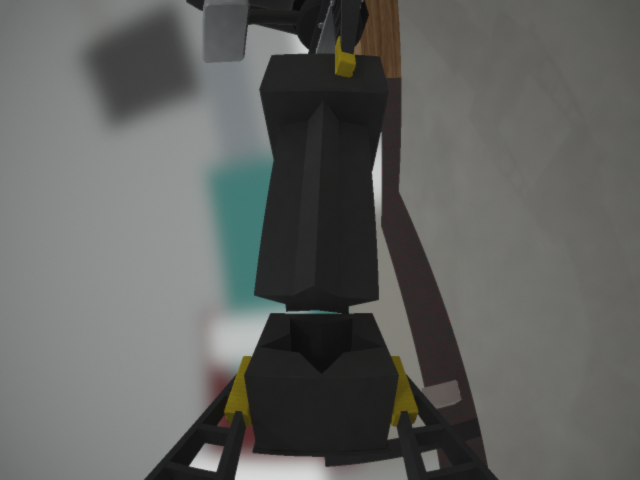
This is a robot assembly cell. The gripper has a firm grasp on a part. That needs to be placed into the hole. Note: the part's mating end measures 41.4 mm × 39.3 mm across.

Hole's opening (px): (321, 338)
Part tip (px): (316, 303)
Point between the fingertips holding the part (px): (326, 122)
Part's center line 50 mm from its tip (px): (321, 185)
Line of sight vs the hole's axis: 61.6°
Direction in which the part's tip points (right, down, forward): [-0.04, 0.91, -0.42]
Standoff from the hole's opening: 13 mm
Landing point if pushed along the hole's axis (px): (316, 336)
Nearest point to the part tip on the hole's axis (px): (321, 305)
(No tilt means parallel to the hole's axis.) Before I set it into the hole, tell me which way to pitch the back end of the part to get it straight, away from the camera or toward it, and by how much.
Toward the camera by 34.5°
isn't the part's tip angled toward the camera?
yes
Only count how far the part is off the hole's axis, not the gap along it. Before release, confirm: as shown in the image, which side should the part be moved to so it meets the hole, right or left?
Right
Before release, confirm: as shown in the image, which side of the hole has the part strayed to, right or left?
Left
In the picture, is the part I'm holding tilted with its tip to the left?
Yes
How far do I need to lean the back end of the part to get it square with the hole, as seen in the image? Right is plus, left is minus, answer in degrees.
-2.4°
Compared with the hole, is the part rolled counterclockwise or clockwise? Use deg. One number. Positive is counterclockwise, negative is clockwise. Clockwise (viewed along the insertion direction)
-1.1
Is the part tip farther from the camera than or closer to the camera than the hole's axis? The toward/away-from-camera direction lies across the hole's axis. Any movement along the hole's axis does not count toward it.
Farther
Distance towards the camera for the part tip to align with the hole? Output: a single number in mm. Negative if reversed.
2
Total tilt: 34.5°
